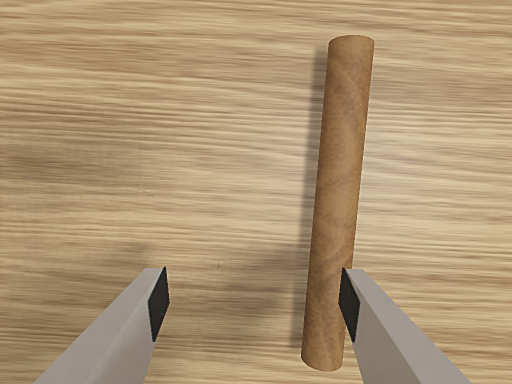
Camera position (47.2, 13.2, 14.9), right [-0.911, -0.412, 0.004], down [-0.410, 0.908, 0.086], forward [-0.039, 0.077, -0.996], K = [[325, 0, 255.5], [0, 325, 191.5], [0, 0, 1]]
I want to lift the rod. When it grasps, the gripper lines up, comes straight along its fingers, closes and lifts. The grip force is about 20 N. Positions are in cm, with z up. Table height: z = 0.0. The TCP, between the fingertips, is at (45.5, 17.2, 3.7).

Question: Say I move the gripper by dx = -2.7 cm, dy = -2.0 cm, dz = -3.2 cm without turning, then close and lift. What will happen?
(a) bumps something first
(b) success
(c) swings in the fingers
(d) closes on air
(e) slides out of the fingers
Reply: b

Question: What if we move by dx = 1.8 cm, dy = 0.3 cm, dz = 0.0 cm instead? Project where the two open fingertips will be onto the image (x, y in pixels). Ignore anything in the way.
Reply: (117, 271) and (290, 272)
